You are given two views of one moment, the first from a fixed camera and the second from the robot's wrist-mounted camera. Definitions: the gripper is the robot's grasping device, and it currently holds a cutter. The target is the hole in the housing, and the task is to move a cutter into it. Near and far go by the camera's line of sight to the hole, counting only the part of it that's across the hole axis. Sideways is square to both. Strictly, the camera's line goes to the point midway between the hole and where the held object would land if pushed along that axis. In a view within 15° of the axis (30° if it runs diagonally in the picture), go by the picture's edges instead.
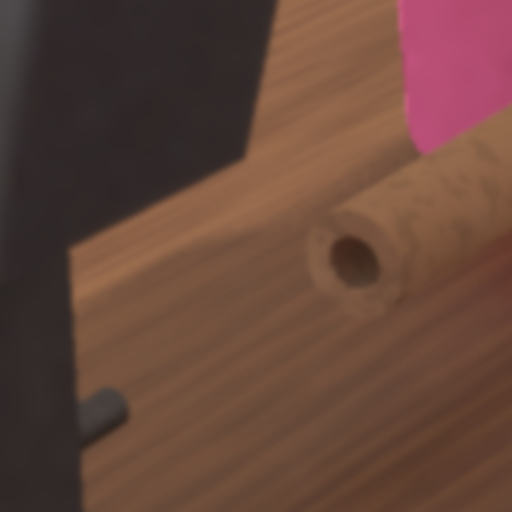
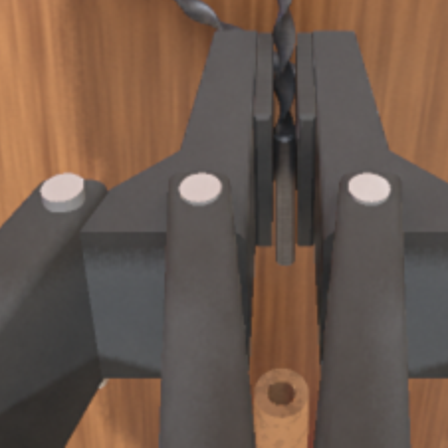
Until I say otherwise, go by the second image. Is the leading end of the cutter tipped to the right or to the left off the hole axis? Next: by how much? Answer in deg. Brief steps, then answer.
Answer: Leading end at [285, 259]
30 mm back along its center line: [284, 115]
If it were straight, that would be at [285, 115]
The difference has a component of 1.2 px to the left
At about 6.4 px/mm, that's 1.2 / 6.4 = 0.2 mm
Its rear end leans asin(0.2 / 30) = 0° that way
Answer: 0°
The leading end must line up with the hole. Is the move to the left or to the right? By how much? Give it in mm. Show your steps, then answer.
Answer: Leading end at [285, 259], hole at [281, 392]
Gap along the axis ≈ 33.8 mm
Pushed straight in, it lands at [285, 392]
Its miss has a component of 4.0 px to the right
Scale that way ≈ 5.23 px/mm
Offset = 4.0 / 5.23 = 0.8 mm
Answer: 0.8 mm left
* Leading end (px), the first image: [115, 405]
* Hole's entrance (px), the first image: [354, 264]
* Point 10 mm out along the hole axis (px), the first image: [290, 303]
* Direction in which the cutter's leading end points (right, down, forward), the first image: [0.59, -0.34, 0.73]
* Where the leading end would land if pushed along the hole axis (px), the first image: [346, 261]
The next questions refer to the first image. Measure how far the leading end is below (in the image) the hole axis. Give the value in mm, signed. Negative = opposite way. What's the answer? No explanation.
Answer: -0.5
